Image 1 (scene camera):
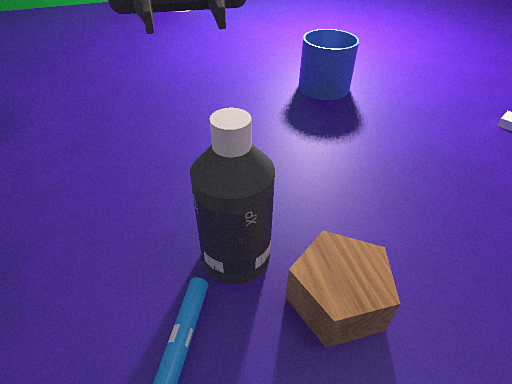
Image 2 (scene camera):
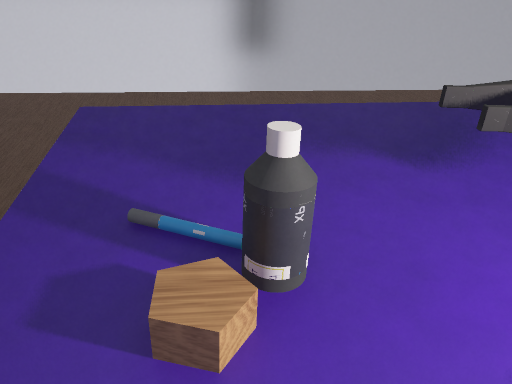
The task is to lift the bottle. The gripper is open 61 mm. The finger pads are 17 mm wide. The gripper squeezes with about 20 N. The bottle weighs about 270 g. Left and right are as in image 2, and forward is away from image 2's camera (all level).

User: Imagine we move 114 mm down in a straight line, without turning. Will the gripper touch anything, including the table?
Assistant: No.
